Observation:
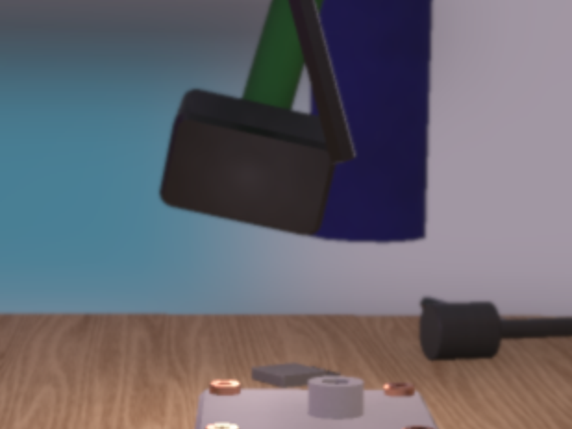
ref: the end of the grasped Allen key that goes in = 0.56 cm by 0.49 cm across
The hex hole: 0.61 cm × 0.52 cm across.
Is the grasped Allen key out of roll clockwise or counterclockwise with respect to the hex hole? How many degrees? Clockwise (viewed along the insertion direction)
Can't tell exactly from this view: probably between 33° clockwise and 2° clockwise. A closer look or another angle would help.

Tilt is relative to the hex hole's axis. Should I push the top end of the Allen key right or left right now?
Right

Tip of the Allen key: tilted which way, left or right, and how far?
16° to the right

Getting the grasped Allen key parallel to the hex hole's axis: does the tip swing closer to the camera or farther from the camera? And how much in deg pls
Closer, 1°

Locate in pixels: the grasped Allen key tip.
[343, 161]

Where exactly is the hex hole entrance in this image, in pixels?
[336, 381]

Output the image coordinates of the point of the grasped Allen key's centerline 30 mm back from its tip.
[305, 17]

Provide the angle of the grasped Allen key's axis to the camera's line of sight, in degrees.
86°

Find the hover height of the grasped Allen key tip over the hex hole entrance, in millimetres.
45.3 mm

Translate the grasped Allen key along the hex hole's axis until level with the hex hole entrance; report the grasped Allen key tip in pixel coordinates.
[338, 381]

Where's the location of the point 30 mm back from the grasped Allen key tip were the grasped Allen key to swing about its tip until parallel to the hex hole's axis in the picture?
[347, 12]

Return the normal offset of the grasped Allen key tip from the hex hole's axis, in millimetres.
0.6 mm
